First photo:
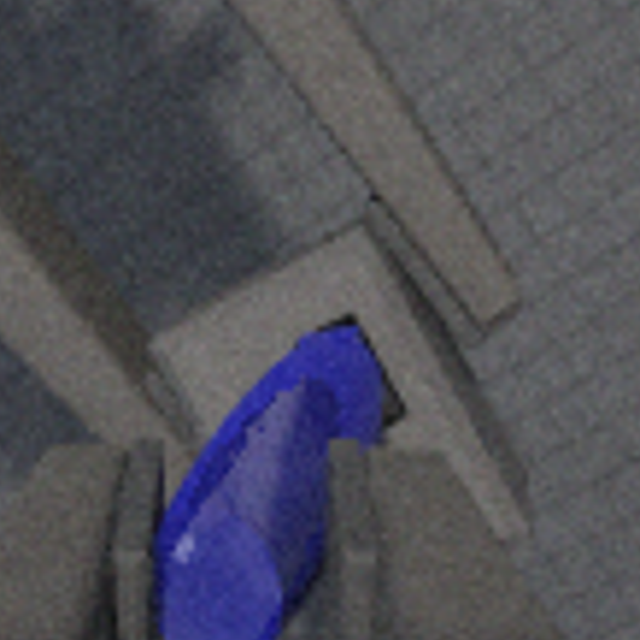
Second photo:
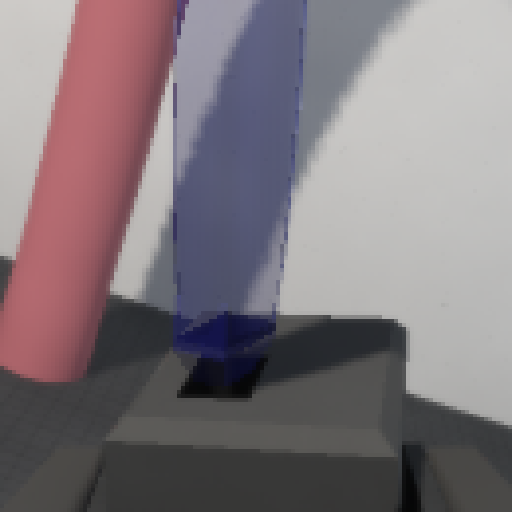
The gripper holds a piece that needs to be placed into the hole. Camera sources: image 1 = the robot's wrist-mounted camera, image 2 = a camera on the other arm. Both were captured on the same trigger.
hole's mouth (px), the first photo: (351, 378)
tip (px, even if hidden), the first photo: (346, 374)
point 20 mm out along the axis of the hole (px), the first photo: (332, 421)
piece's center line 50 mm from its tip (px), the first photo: (250, 529)
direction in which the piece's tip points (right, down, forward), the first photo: [0.17, -0.07, 0.98]
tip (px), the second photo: (224, 375)
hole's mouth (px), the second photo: (224, 375)
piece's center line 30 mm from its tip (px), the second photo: (239, 68)
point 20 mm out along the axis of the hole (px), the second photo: (221, 177)
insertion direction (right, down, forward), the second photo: [0.00, 0.98, 0.22]
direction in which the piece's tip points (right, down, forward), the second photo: [-0.06, 0.97, 0.22]
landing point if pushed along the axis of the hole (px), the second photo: (224, 378)
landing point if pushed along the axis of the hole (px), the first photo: (347, 373)
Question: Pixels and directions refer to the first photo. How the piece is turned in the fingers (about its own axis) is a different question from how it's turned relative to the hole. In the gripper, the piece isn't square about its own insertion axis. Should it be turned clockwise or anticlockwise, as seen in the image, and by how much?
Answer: clockwise, 13°
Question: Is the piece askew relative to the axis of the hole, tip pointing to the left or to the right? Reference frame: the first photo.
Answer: right
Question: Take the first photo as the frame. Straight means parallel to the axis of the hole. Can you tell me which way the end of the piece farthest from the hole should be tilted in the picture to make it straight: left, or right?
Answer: Right
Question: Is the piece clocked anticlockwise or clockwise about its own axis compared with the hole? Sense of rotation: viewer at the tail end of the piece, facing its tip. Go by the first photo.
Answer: clockwise
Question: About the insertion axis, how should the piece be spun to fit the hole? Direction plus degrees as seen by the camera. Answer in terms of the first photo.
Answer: CCW 18°
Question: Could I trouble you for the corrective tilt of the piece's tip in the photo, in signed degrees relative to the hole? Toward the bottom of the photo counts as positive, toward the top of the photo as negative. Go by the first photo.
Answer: +2°
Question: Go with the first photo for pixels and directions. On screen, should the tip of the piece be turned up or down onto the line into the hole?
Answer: down
